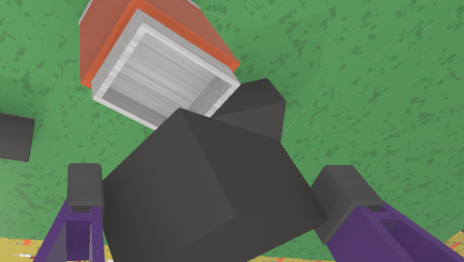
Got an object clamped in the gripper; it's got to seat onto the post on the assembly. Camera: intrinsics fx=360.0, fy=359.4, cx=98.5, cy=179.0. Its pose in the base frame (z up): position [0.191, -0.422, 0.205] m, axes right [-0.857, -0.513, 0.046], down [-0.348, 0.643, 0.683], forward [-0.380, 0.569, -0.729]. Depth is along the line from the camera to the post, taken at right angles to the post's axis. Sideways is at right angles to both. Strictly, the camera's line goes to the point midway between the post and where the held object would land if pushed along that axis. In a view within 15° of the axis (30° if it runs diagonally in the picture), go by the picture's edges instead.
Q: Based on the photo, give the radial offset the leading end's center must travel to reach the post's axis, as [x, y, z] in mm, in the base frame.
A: [3.2, -3.8, 0.0]

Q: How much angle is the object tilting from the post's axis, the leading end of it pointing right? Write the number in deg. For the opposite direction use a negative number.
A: -6

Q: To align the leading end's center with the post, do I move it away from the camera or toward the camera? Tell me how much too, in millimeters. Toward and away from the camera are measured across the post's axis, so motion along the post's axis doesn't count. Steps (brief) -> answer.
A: Leading end at (187, 164), post at (166, 91)
Gap along the axis ≈ 35.9 mm
Pushed straight on, it lands at (166, 103)
Its miss has a component of 10.7 px away from the camera
Scale that way ≈ 2.25 px/mm
Offset = 10.7 / 2.25 = 4.8 mm
=> toward, 4.8 mm

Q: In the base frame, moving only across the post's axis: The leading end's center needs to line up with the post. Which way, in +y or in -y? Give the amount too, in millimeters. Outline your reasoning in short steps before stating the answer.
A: Move right ≈ 1.3 mm, along [-0.58, -0.82, 0.00]
Move away from the camera ≈ -4.8 mm, along [-0.82, 0.58, 0.00]
y: 1.3 × -0.82 + -4.8 × 0.58 = -3.8 mm
=> -y, 3.8 mm

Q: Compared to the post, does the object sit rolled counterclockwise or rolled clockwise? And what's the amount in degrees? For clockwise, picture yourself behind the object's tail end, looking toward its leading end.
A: clockwise, 2°

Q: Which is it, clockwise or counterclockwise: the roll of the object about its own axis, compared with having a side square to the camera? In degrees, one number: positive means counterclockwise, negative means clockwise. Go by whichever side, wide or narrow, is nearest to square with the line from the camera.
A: 30

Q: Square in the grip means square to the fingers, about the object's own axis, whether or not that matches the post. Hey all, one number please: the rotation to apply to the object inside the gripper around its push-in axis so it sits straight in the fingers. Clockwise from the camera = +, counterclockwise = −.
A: -32°

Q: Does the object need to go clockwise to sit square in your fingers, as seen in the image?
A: No

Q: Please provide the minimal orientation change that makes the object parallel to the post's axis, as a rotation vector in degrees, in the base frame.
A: [7, 21, 0]

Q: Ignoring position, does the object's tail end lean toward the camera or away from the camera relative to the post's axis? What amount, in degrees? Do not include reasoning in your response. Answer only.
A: away, 21°

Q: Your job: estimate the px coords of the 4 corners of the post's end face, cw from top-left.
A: (142, 22), (240, 84), (184, 145), (92, 99)

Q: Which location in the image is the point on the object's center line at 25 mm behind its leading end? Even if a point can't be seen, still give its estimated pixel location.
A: (224, 238)

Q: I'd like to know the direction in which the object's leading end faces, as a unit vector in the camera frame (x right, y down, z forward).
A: [-0.29, -0.83, 0.47]

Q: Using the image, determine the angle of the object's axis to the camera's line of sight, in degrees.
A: 65°

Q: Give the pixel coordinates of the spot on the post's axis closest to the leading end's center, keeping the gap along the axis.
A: (188, 152)

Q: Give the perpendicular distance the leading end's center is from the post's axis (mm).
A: 5.0 mm
